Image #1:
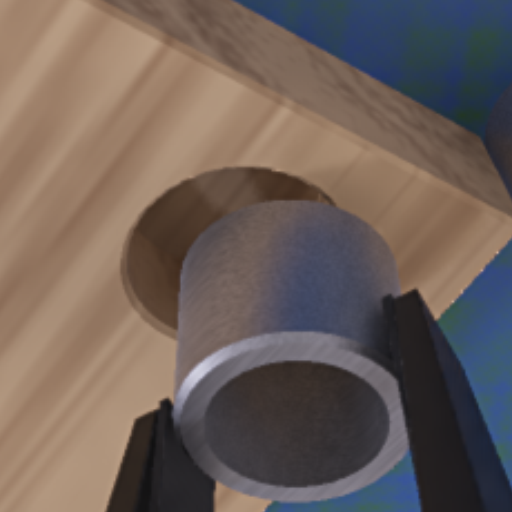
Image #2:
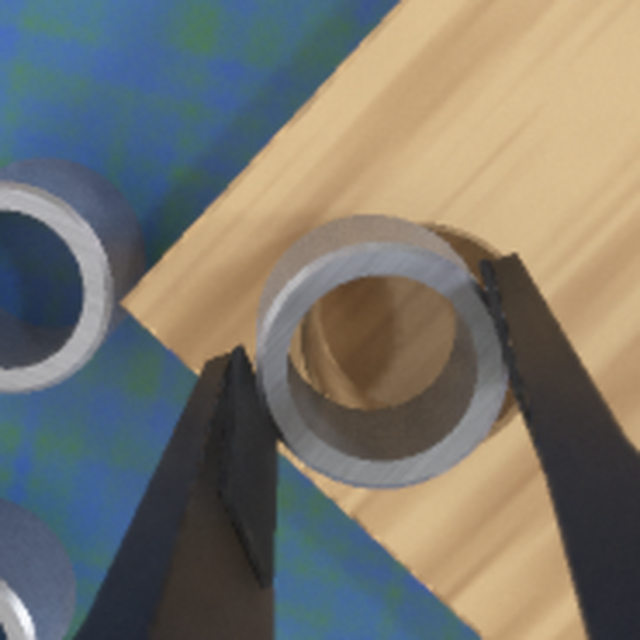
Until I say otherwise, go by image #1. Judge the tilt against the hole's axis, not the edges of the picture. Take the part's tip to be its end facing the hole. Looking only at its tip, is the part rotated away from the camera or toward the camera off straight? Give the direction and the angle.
Toward the camera, 2°

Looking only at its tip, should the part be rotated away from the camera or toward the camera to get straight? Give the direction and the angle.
Away from the camera, 2°

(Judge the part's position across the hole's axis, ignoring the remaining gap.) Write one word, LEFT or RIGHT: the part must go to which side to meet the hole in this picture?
LEFT

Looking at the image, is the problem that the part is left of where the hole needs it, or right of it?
It's right of it.

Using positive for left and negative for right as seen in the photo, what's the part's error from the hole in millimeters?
-5.9 mm

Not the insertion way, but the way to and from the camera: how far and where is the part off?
2.6 mm too far from the camera

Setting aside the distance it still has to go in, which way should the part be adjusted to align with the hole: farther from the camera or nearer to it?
Nearer

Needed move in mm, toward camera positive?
2.6 mm

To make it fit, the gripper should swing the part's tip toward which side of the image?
Left

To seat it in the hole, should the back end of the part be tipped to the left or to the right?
right
